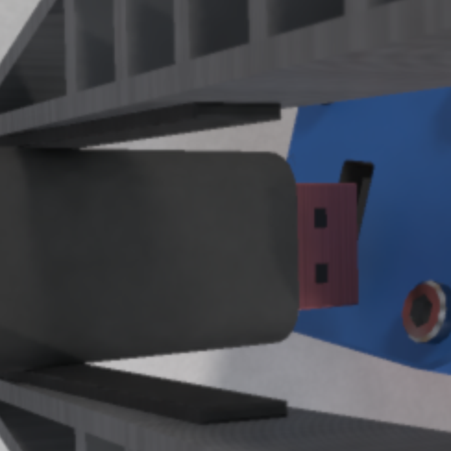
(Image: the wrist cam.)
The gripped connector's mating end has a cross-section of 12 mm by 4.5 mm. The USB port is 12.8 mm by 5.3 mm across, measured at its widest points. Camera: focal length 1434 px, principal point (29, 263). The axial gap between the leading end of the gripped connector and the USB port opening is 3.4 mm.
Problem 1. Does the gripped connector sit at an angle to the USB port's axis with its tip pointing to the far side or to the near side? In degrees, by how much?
15° to the far side
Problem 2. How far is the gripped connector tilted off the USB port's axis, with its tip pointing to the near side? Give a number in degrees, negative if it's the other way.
-15
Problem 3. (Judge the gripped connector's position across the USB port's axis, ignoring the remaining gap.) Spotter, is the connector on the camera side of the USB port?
Yes
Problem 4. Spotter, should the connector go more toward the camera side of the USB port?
No
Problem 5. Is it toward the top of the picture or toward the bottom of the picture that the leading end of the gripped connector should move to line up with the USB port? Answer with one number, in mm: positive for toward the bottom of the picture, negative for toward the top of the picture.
-2.3
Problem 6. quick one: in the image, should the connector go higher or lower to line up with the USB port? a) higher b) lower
a
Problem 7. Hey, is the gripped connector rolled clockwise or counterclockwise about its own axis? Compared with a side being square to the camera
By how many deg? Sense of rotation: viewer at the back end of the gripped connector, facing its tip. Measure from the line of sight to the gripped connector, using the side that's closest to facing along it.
2° clockwise
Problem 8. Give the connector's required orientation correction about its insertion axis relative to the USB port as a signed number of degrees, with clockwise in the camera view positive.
8°
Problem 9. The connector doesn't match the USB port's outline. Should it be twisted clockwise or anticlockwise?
clockwise
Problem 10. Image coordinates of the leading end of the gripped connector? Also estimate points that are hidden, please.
(340, 244)
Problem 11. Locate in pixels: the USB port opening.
(345, 221)
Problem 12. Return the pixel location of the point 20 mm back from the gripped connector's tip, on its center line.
(197, 250)
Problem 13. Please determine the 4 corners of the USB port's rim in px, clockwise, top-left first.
(343, 159), (375, 162), (347, 286), (317, 278)
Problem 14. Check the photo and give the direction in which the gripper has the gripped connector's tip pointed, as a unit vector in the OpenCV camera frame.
[0.78, -0.04, 0.62]
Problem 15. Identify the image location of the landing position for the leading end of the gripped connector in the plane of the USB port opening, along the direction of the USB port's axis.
(368, 250)
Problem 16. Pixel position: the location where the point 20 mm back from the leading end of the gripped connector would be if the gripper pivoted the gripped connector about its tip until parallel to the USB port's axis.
(169, 205)
